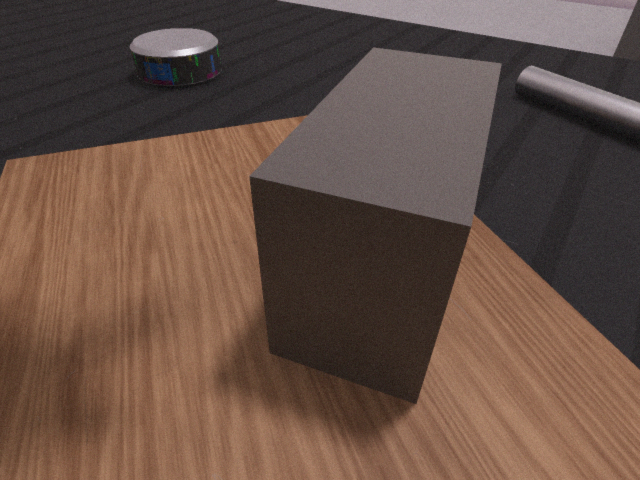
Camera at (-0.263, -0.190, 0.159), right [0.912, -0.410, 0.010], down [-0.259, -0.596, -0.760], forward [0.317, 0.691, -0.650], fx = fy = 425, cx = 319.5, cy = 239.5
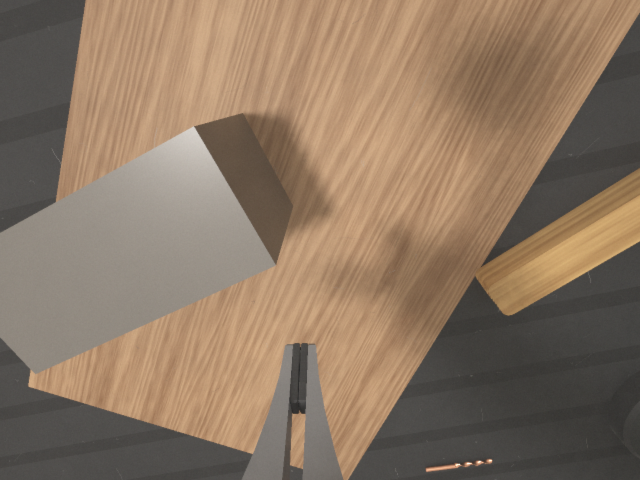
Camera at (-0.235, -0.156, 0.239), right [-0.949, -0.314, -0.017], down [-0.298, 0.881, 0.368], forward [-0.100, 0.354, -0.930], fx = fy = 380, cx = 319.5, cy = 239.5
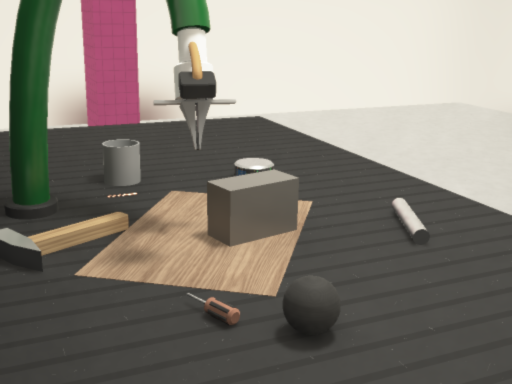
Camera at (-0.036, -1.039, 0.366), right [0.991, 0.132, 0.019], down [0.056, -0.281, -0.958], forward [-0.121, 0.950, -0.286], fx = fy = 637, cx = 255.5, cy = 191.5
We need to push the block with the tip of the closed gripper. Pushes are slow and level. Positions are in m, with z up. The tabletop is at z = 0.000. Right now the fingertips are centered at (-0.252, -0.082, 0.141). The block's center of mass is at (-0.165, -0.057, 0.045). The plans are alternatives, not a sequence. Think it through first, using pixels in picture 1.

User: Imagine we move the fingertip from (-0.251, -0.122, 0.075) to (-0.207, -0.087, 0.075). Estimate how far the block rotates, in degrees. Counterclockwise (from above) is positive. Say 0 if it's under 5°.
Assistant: Center of mass: (391, 200)
Path: (246, 318) to (342, 202)
Looking along the push, its line passes 0.003 m left of the center of mass.
That leaves almost no lever to turn it.
Answer: 0

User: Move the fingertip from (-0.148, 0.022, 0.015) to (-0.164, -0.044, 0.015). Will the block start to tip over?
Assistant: Center of mass: (391, 200)
Path: (344, 168) to (373, 233)
The push is 0.015 m up, and the edge of the base is 0.038 m past the center of mass.
Tipping takes table friction over about 2.5, and most tables have less.
Answer: No

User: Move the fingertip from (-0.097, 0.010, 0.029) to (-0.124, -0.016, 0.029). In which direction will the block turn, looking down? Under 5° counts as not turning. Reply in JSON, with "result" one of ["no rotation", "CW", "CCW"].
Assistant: Center of mass: (391, 200)
Path: (423, 141) to (411, 169)
Looking along the push, its line passes 0.001 m right of the center of mass.
That leaves almost no lever to turn it.
Answer: {"result": "no rotation"}
